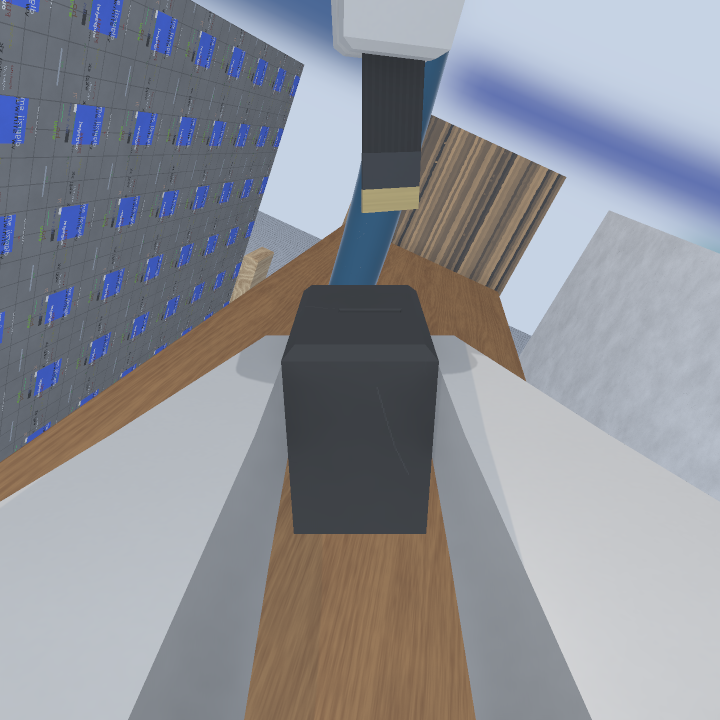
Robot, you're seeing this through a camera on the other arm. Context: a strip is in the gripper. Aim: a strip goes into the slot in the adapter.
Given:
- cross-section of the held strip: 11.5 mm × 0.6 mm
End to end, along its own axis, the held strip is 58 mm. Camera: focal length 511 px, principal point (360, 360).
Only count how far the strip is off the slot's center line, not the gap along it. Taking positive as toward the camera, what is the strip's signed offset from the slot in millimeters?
+3.1 mm
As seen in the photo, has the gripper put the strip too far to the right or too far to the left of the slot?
It has put it too far to the right.
